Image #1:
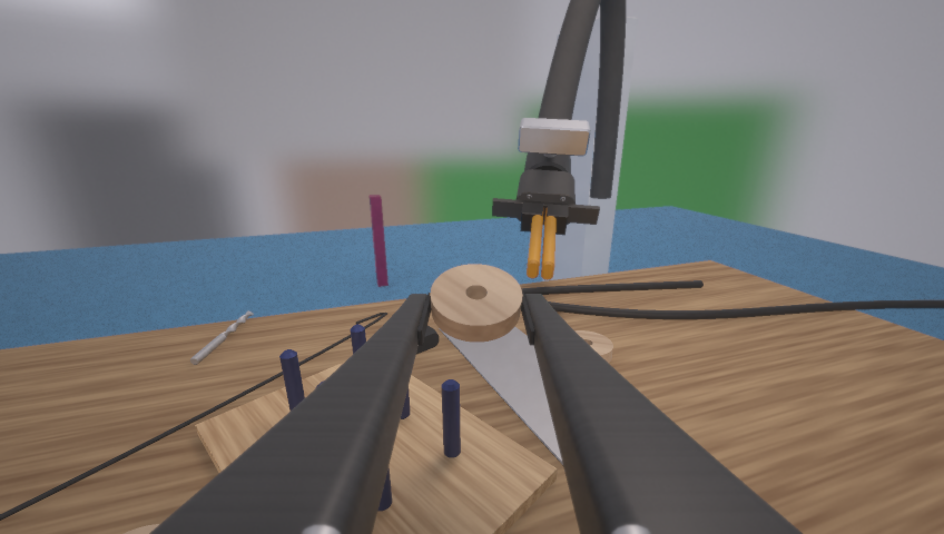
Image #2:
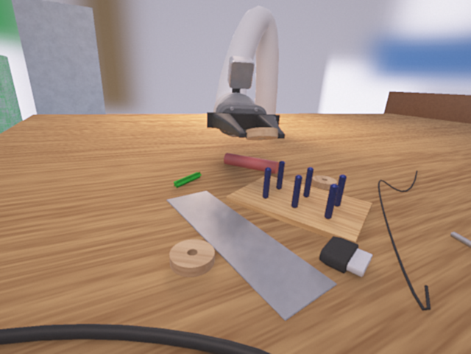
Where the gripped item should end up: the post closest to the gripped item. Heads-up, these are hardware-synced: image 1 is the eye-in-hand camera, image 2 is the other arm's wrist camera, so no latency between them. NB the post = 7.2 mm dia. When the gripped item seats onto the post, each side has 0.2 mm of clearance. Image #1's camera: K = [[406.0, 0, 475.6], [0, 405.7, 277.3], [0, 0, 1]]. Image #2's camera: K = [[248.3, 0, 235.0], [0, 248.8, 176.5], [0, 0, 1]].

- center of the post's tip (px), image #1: (450, 382)
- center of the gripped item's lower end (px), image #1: (475, 309)
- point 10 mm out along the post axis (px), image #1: (449, 359)
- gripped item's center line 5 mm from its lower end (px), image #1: (476, 299)
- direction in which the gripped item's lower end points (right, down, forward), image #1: [-0.03, 0.77, 0.64]
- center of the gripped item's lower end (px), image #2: (261, 138)
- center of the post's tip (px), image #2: (268, 167)
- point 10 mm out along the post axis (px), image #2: (269, 158)
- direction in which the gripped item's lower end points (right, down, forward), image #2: [0.03, 1.00, 0.02]
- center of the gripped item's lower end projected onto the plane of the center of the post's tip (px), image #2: (259, 167)
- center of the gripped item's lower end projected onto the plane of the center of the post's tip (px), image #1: (475, 382)

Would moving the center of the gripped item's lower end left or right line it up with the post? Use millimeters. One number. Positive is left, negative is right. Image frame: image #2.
-9.6

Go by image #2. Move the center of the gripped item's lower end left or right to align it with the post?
right

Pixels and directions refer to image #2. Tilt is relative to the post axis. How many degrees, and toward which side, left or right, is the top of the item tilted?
7 degrees, left

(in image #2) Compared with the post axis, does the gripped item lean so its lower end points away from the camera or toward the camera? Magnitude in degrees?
18 deg toward

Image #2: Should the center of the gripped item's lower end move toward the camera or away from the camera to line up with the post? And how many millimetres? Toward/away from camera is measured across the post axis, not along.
2.6 mm away

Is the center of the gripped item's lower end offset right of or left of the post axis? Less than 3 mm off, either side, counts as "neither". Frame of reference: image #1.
right

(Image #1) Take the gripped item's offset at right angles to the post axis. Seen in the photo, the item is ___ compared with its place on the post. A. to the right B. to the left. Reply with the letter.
A
